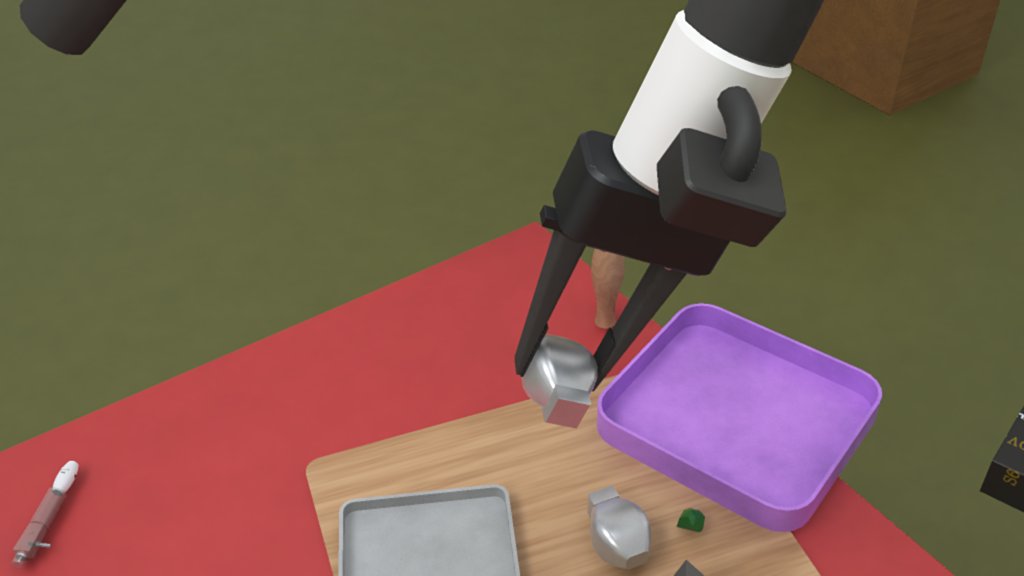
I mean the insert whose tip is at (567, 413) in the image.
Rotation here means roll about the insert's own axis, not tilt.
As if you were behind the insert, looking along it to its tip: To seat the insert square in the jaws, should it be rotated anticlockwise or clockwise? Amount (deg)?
0 deg
